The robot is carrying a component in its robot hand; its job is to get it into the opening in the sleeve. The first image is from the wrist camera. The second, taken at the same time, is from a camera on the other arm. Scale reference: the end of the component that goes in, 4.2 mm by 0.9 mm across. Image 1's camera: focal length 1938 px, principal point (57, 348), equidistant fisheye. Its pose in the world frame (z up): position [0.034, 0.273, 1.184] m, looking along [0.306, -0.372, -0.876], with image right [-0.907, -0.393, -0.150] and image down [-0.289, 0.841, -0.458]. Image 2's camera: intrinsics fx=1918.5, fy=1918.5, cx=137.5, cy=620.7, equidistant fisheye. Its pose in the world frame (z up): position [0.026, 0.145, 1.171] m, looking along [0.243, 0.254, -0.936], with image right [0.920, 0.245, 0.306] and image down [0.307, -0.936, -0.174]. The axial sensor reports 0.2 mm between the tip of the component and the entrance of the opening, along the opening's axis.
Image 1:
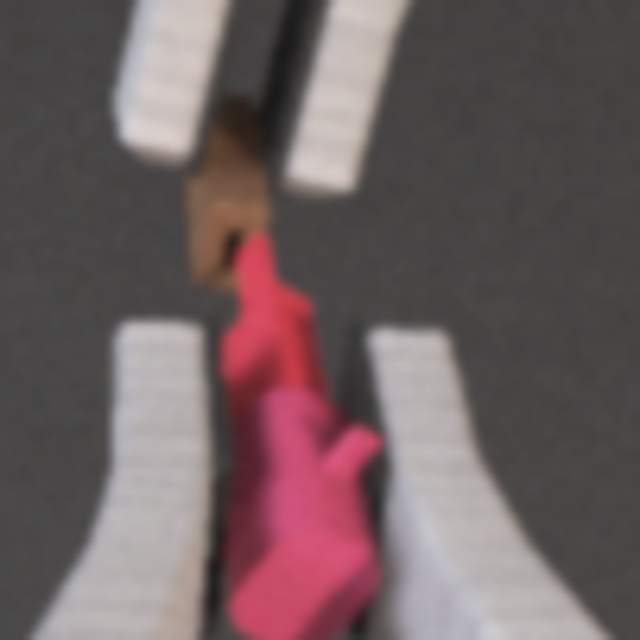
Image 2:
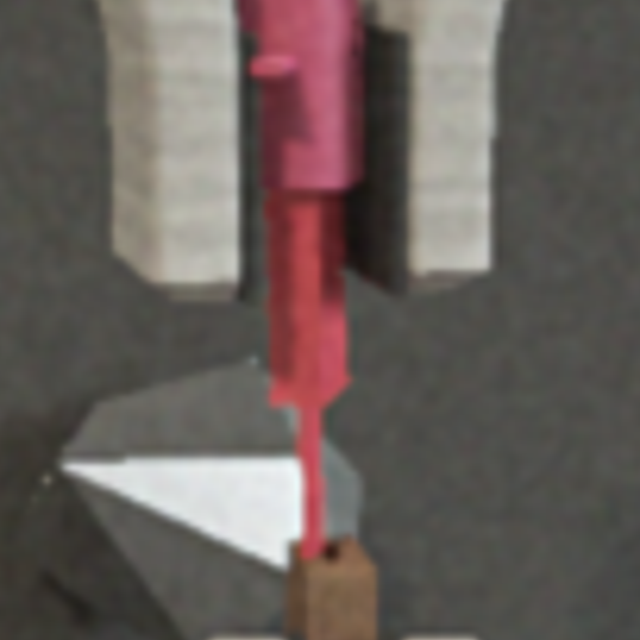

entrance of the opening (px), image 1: (231, 250)
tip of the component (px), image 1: (249, 248)
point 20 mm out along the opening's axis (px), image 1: (244, 372)
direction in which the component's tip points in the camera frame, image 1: [0.00, -0.55, 0.83]
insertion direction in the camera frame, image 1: [0.02, -0.55, 0.84]
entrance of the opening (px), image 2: (331, 551)
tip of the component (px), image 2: (313, 552)
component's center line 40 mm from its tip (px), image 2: (299, 55)
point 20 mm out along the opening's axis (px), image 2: (333, 310)
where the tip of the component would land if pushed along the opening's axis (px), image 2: (313, 554)
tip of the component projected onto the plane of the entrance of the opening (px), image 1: (249, 247)

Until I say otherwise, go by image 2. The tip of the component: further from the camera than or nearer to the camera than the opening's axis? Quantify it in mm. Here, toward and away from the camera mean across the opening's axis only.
nearer, 0.8 mm

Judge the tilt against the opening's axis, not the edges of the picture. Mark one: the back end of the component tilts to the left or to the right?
left

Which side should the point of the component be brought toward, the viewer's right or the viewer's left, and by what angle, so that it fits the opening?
The viewer's left, 2°

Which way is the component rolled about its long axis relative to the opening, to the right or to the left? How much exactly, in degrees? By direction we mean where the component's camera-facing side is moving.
Hard to tell from this view: somewhere between 40° left and 3° left. I'd look again from closer, or from another side.

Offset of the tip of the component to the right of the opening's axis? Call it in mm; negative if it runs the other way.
-1.5

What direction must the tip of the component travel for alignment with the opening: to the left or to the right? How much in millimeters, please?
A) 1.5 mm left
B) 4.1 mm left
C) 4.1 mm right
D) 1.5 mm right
D
